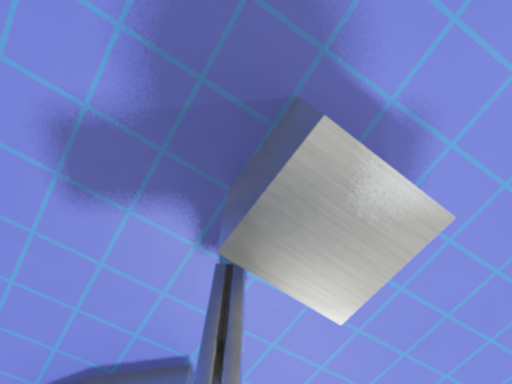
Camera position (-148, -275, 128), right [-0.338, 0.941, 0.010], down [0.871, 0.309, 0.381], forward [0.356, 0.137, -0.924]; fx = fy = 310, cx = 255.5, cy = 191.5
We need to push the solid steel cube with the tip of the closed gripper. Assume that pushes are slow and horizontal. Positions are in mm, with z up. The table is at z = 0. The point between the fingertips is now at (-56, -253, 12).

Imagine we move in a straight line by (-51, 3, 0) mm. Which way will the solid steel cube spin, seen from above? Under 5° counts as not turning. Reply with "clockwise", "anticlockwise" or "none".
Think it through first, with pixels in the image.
The push goes from (230, 283) to (276, 188).
In the image, it goes mostly up.
The center of mass is at (317, 200). Projected to the push's height, it's at (311, 187).
The push's line passes left of the center of mass.
Pushing up, left of the center of mass, turns it clockwise.
Answer: clockwise

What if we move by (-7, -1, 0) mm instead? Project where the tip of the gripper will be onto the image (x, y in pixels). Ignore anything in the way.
(233, 272)

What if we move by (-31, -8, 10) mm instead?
(233, 234)
